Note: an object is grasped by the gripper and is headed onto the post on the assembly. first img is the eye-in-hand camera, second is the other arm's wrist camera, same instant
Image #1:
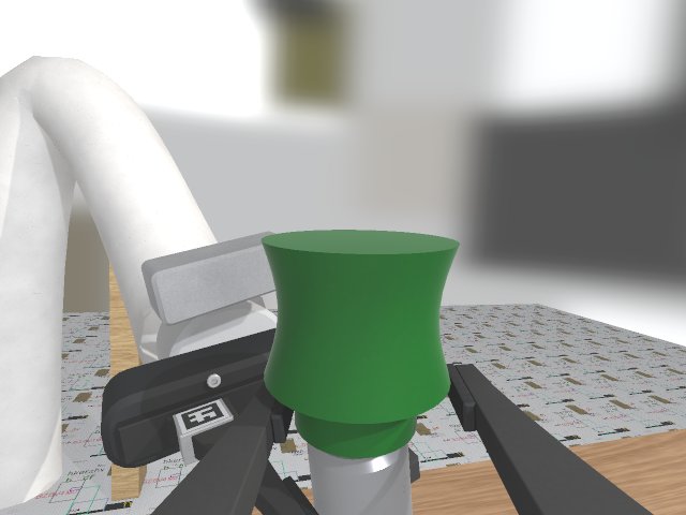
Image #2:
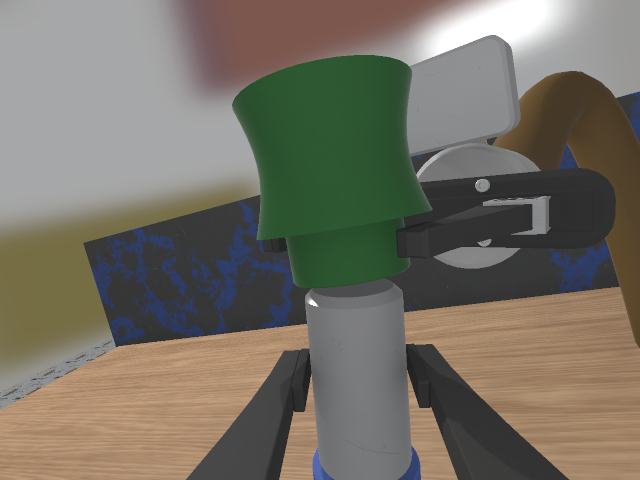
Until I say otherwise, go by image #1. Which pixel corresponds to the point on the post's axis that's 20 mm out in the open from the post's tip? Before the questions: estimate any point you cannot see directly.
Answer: [349, 350]
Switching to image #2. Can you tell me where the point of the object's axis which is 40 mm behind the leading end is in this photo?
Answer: [323, 106]
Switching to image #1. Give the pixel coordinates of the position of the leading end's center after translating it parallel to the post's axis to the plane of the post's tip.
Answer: [356, 430]
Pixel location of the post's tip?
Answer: [356, 430]
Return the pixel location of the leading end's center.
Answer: [355, 418]
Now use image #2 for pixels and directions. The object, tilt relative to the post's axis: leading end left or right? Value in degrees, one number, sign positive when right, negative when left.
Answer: 5
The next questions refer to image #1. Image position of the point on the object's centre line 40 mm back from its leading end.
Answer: [359, 248]
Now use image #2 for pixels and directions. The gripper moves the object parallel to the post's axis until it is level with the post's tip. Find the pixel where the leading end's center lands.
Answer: [352, 285]
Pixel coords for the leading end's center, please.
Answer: [351, 273]
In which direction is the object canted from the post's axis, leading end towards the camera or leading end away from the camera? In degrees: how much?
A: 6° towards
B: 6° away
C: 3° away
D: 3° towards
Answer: D
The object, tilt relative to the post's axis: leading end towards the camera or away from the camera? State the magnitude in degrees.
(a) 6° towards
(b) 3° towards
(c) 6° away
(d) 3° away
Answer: b
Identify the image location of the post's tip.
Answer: [352, 285]
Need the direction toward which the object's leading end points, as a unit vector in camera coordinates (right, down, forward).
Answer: [0.17, 0.98, 0.07]
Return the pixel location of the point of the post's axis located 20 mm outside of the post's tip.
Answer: [346, 203]
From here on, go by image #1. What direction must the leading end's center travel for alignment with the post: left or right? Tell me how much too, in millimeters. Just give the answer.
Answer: left, 0.1 mm
